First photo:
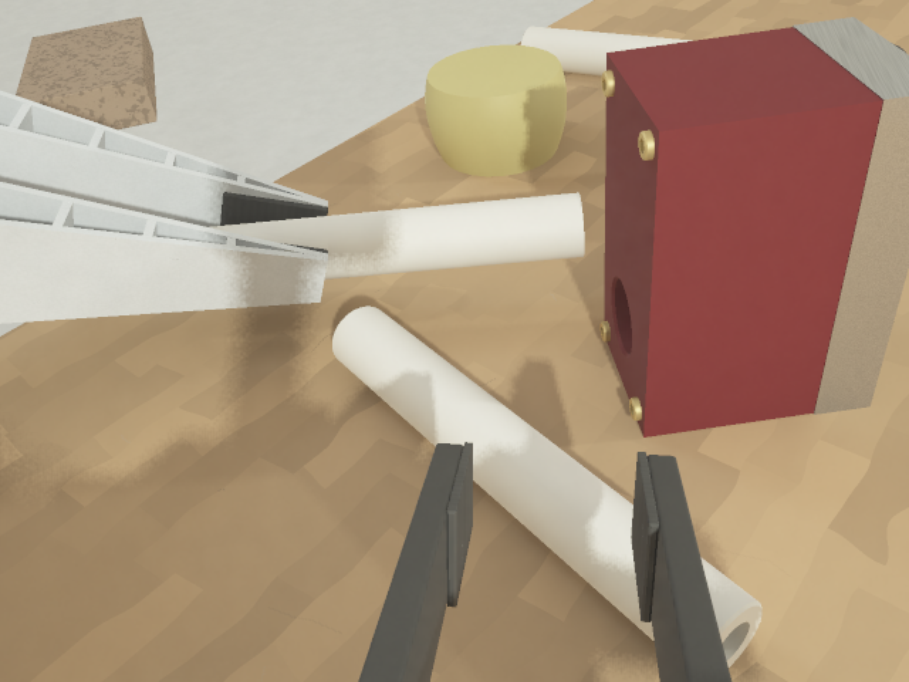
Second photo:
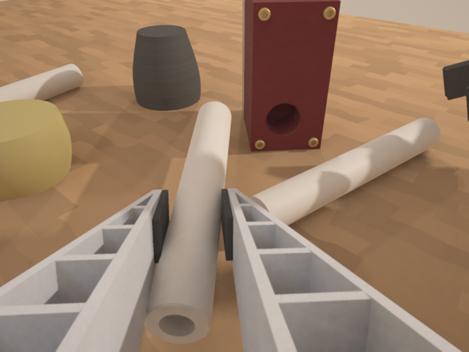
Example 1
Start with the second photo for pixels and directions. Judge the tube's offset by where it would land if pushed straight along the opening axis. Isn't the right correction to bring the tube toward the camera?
No
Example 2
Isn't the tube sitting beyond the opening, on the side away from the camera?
No
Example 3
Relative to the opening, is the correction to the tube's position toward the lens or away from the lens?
Away from the lens
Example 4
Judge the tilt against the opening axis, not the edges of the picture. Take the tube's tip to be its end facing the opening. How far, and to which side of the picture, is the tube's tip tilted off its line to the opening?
6.0° to the right
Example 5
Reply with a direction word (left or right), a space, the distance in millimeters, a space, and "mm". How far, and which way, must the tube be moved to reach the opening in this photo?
right 39.3 mm
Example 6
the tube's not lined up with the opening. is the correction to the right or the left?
to the right
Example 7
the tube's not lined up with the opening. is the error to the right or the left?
to the left
